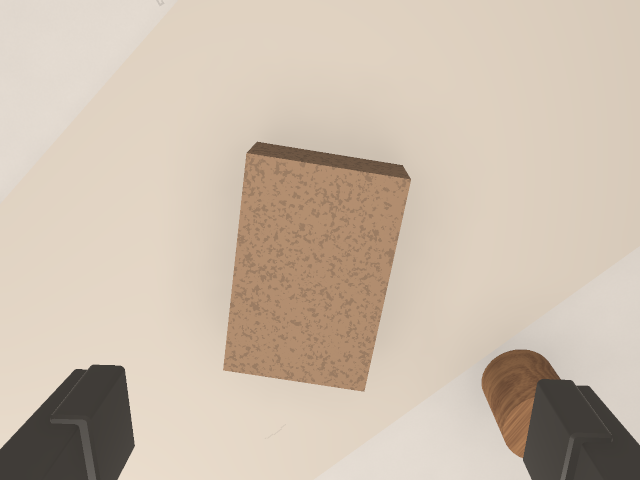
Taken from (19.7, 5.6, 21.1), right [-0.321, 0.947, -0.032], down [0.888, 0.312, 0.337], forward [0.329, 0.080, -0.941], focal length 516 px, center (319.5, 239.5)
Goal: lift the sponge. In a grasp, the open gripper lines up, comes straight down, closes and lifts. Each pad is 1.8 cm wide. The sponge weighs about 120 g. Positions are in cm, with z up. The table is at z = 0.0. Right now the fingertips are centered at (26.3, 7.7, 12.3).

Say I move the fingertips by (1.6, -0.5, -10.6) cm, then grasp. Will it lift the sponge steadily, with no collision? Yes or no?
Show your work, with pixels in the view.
Open fingertips: (210, 267) and (410, 273)
Their height above the table: 1.6 cm
Way in: clear.
The fingers overlap it by 1.0 cm from their tips.
Width at the pads: 6.2 cm
Once gripped, the pads press on it about 5° from head-on.
Weight: about 120 g
Center of mass: (311, 269), 0.1 cm horizontally from the middle of where it's gripped
The pads can hold that.
Answer: Yes

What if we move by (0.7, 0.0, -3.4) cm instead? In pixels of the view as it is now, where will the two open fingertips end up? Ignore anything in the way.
(171, 349) and (473, 359)

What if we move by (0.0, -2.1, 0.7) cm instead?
(11, 399) and (440, 414)

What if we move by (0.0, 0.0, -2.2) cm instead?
(164, 349) and (497, 360)
